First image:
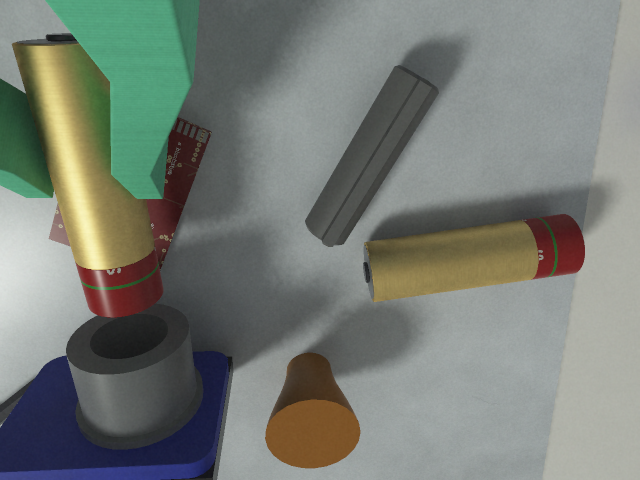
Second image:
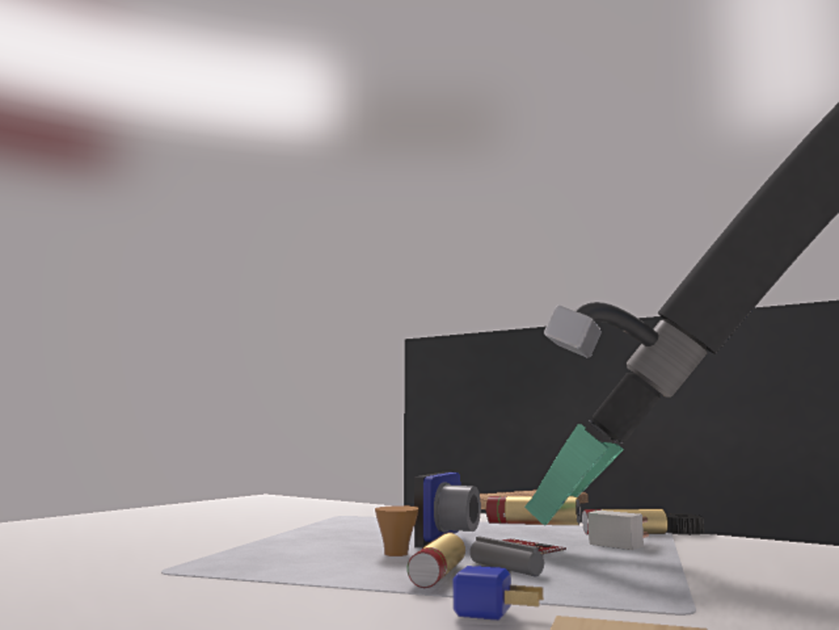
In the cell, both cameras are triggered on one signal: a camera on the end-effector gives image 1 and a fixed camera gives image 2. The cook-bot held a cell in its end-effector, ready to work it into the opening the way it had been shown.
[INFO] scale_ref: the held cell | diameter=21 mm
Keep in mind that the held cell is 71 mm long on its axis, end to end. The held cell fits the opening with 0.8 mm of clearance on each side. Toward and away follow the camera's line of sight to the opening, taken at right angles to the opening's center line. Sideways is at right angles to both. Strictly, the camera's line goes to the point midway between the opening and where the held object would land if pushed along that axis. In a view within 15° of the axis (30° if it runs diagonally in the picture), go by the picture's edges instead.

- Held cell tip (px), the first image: (126, 296)
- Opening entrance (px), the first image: (130, 334)
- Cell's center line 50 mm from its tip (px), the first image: (86, 128)
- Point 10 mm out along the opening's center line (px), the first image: (124, 307)
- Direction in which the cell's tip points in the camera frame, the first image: [0.01, 0.89, 0.46]
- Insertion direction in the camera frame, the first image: [-0.02, 0.90, 0.43]
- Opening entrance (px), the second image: (473, 508)
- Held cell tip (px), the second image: (489, 510)
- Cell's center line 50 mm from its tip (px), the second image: (552, 511)
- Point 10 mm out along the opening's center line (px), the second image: (485, 509)
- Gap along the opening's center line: 13.8 mm
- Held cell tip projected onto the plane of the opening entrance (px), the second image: (473, 509)
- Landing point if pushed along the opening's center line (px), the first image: (134, 334)
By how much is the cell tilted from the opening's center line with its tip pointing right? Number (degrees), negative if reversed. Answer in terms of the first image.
2
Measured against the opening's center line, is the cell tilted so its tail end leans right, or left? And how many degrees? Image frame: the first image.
Left, 2 deg
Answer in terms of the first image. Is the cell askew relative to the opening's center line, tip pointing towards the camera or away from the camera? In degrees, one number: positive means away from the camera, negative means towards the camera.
1
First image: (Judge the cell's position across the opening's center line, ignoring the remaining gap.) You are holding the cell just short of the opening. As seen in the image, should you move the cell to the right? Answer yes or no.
No
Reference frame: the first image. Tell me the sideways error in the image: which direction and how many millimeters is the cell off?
Right, 1.2 mm
